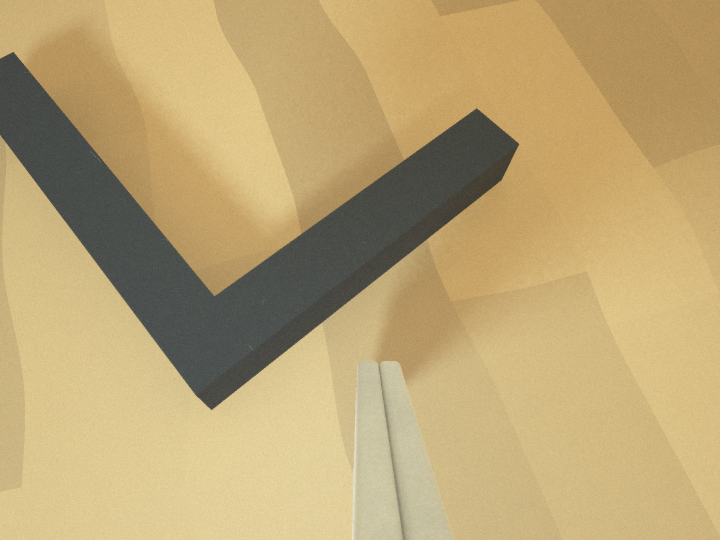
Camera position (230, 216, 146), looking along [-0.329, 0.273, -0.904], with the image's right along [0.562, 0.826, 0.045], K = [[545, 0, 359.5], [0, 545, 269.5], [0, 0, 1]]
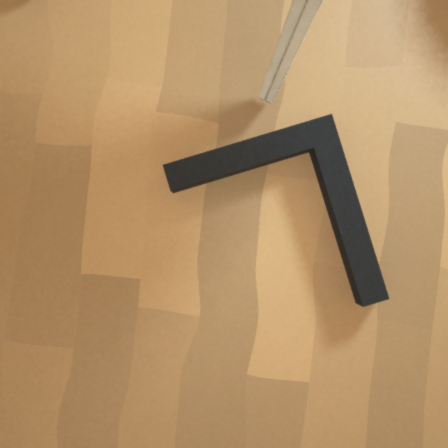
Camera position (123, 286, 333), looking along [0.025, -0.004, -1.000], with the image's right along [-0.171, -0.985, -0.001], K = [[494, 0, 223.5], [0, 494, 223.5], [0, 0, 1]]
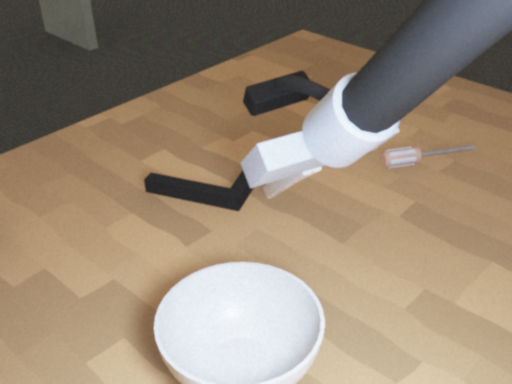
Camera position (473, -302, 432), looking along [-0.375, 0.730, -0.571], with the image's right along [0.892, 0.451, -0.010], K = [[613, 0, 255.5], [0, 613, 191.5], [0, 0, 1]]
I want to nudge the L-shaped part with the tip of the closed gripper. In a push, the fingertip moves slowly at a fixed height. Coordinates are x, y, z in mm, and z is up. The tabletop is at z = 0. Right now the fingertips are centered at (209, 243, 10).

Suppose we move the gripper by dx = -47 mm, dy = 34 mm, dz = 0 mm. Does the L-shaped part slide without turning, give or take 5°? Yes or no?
No

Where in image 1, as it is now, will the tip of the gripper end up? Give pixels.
(379, 192)

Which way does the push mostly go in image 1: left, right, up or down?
up

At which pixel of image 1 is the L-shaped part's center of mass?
(224, 222)
